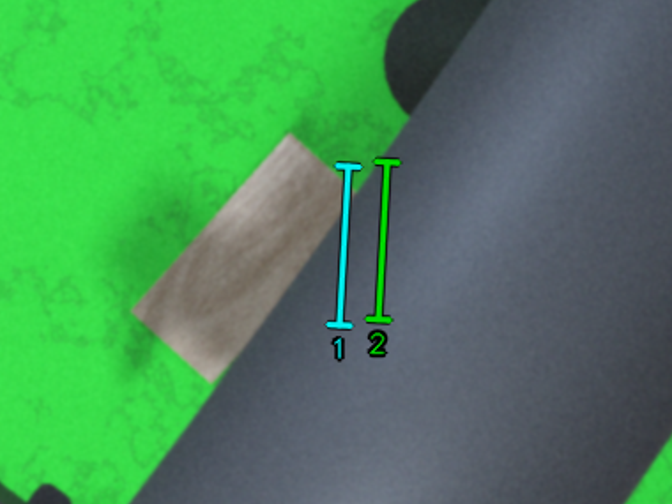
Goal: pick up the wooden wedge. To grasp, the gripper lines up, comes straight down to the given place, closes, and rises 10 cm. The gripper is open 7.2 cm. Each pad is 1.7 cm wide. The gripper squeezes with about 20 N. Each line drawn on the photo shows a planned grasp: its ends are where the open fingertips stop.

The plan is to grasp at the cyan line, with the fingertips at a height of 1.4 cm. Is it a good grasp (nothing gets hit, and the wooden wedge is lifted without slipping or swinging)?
No
